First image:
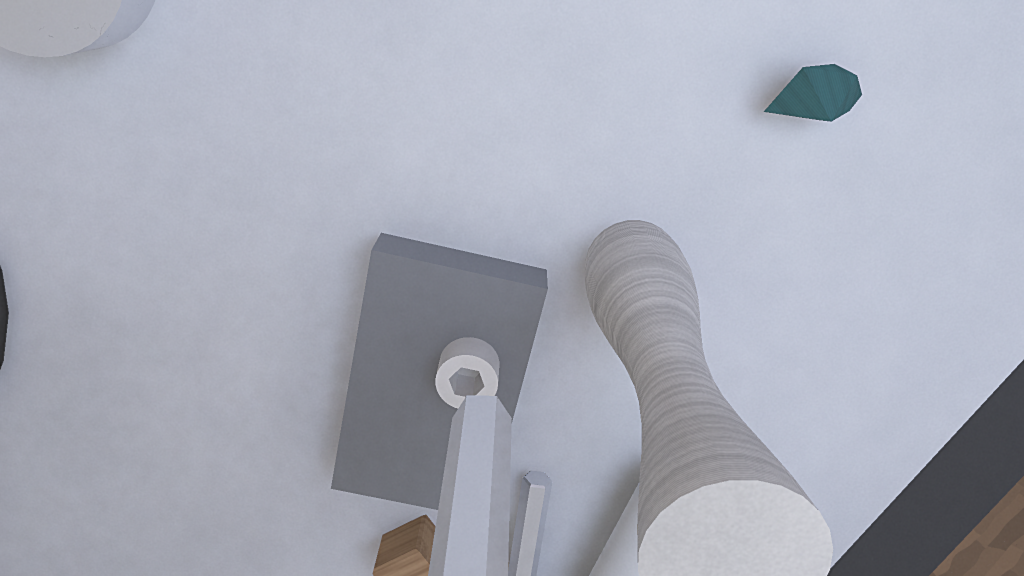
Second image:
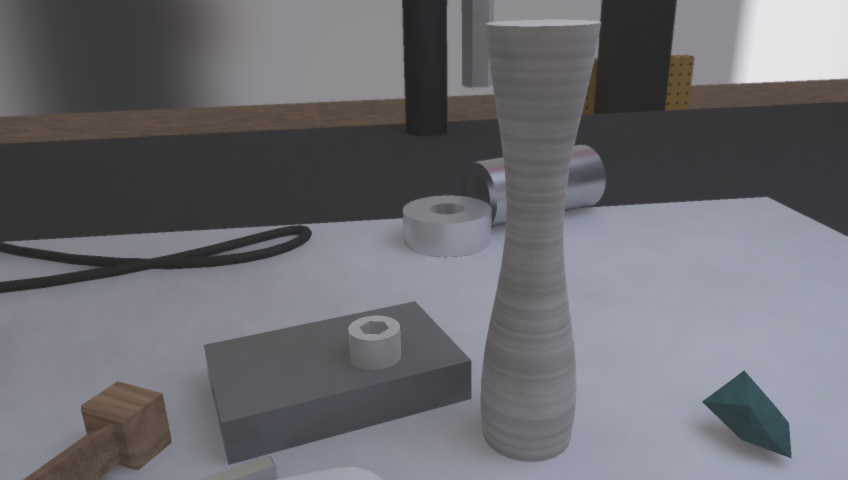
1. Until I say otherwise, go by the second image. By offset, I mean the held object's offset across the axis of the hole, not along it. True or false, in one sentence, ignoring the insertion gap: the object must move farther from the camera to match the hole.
False, it must not move farther from the camera.
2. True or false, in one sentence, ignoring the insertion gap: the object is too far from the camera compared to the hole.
True, it is too far from the camera.
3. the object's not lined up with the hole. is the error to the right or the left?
to the right
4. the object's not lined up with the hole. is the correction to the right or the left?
to the left
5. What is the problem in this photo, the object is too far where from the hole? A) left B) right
B
